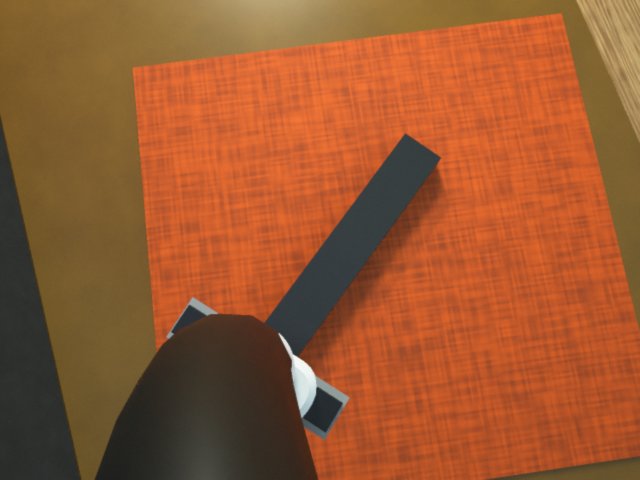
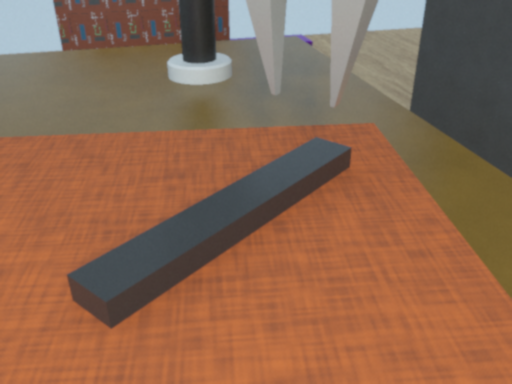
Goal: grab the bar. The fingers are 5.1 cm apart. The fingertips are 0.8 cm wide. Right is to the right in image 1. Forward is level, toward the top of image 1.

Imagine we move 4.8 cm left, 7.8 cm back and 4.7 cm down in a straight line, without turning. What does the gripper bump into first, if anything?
Nothing
